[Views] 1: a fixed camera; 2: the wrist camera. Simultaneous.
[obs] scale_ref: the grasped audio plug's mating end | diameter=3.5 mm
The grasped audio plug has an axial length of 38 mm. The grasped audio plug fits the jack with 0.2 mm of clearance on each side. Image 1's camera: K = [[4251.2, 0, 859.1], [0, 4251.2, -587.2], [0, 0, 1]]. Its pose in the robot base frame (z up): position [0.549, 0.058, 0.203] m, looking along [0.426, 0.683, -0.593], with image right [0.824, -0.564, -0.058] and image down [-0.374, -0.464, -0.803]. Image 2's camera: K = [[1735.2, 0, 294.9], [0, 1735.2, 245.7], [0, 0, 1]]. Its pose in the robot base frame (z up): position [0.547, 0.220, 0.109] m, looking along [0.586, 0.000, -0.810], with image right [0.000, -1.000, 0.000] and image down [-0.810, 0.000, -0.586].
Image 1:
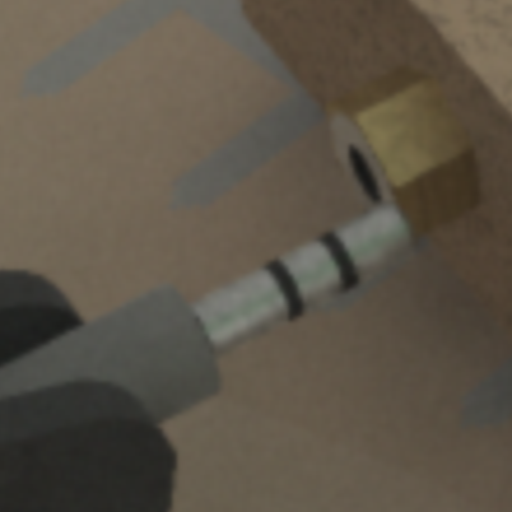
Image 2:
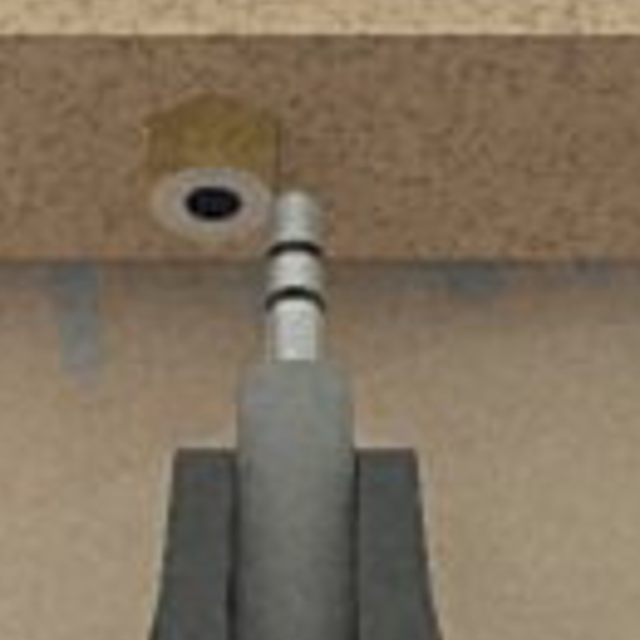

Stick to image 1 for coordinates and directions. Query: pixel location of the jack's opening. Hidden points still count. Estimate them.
(365, 174)

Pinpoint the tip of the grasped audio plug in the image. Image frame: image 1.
(406, 225)

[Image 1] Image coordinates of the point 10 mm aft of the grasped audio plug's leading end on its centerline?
(254, 305)

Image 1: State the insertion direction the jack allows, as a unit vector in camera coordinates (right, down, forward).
[0.82, -0.37, 0.43]

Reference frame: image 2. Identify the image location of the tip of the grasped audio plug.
(295, 202)

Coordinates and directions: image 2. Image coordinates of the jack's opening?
(213, 203)

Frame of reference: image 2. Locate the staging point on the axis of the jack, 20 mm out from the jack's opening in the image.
(203, 479)

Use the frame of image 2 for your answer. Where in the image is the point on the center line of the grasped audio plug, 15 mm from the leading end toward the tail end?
(295, 404)

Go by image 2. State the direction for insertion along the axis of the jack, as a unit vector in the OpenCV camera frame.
[0.00, -0.81, 0.59]

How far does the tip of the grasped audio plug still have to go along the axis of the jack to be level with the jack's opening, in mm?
0.2 mm

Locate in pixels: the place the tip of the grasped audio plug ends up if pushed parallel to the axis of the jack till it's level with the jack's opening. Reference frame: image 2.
(295, 201)

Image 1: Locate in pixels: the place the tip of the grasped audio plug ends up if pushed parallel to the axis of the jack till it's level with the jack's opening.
(408, 224)

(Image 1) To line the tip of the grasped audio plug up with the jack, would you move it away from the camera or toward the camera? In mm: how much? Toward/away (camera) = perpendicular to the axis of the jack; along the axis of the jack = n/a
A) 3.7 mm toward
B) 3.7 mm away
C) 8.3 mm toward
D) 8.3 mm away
B

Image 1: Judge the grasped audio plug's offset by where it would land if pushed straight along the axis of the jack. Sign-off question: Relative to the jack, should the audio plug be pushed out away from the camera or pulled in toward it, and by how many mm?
Out away from the camera, 3.7 mm

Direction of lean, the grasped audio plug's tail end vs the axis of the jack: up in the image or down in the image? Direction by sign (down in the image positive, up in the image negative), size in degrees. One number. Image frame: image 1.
0.0

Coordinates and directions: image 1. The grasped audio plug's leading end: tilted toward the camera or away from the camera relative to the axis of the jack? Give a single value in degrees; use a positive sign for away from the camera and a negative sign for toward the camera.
0.0

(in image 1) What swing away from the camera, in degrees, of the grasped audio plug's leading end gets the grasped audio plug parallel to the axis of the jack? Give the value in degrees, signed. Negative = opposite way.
0.0
